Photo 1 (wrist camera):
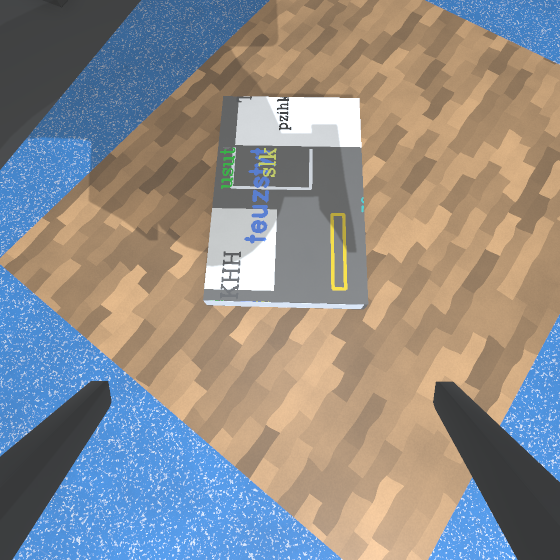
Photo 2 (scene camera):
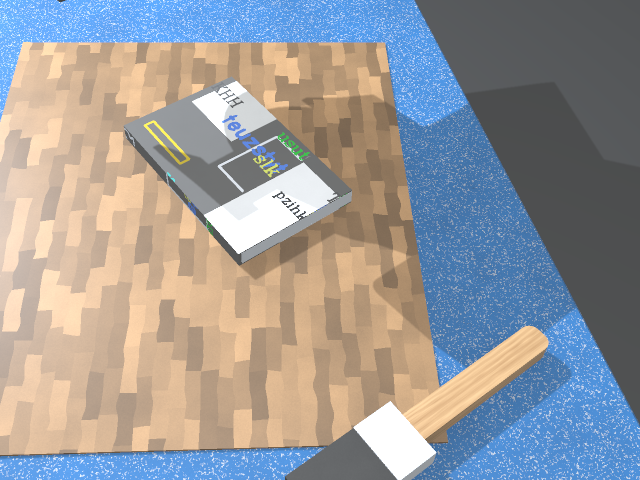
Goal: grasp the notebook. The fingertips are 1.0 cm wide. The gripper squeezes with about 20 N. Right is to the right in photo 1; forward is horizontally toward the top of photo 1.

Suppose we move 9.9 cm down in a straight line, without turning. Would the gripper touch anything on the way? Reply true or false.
true
